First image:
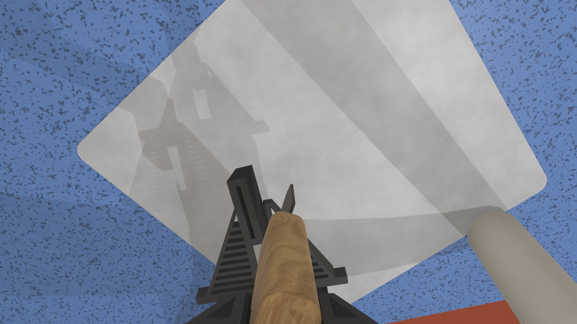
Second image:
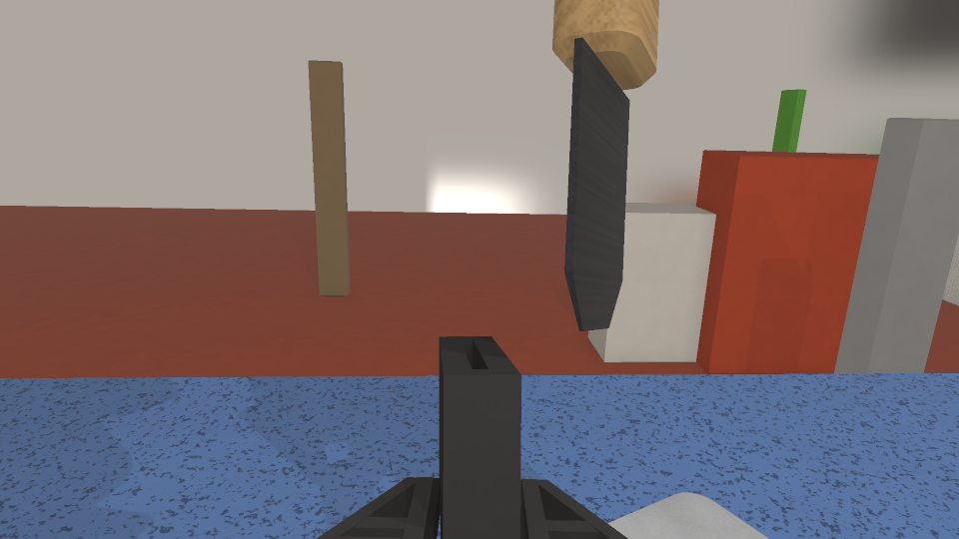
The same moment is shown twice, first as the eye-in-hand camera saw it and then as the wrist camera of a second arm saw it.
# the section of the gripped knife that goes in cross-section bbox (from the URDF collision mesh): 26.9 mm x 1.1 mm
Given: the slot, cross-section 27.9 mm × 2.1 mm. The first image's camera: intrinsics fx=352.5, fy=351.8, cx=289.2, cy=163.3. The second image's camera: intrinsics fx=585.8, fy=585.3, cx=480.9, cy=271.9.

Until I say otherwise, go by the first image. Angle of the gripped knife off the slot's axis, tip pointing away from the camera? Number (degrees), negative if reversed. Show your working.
If it were straight, the gripped knife would be seen about 20° from end-on
It's seen about 16° from end-on
Its tail end leans 20 - 16 = 4° nearer to the camera, so its tip points further from the camera
So: 4

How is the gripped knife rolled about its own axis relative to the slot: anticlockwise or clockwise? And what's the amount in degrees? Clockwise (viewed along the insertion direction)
Clockwise, 32 degrees

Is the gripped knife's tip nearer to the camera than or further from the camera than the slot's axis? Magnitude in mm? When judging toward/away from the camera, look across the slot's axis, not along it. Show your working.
The first image: tip at [282, 206], slot at [245, 213]
The second image: tip at [595, 329], slot at [472, 351]
Let g be the gap along the axis, d the offset away from the first image's camera, and s the offset to the right in the first image
s ≈ 16.4 mm
In the first image it looks -8.9 mm out along the axis: 0.38 g + 0.92 d - 0.11 s = -8.9
In the second image it looks 3.4 mm out along the axis: 0.99 g - 0.14 d - 0.06 s = 3.4
Solving: g = 3.2 mm, d = -9.0 mm
So: Nearer, 9.0 mm

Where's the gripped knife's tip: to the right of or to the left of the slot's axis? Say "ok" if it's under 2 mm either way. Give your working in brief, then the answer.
Tip at [282, 206], slot at [245, 213]
Gap along the axis ≈ 3.2 mm
Pushed straight in, it lands at [282, 204]
Its miss has a component of 33.8 px to the right
Scale that way ≈ 2.06 px/mm
Offset = 33.8 / 2.06 = 16.4 mm
So: Right

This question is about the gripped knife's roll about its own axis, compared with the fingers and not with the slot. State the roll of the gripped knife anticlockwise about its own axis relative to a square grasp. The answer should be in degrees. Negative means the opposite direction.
-18

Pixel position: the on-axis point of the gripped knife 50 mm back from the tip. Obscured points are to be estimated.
[282, 248]

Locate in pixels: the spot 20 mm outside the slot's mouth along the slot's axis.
[239, 229]

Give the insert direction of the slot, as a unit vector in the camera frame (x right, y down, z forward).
[0.02, -0.22, 0.97]

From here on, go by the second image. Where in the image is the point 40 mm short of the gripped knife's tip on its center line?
[605, 70]

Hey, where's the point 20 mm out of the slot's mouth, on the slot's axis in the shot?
[472, 217]

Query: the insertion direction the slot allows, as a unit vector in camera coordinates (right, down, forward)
[0.00, 1.00, 0.02]

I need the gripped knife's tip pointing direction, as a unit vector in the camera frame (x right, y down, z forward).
[-0.05, 1.00, -0.04]

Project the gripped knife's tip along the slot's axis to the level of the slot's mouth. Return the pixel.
[594, 350]

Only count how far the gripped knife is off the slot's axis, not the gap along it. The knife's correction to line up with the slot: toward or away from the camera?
Toward

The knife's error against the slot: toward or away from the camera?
Away
